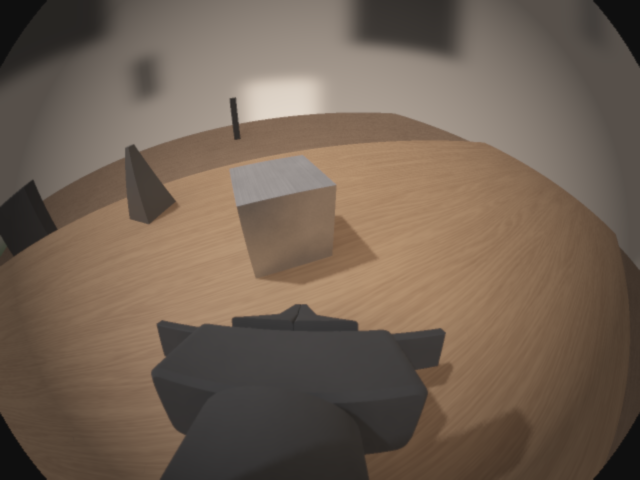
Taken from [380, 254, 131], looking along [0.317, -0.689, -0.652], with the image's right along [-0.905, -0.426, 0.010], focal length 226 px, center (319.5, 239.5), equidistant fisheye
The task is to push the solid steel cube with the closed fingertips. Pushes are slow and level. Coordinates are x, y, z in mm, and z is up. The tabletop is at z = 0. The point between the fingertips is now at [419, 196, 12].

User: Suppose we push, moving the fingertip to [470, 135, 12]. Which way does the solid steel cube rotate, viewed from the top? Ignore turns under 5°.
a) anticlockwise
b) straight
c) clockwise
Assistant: b

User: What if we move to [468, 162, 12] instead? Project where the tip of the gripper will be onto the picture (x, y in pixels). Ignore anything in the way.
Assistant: [265, 254]

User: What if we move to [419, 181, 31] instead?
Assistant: [311, 278]

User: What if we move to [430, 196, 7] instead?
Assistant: [286, 312]
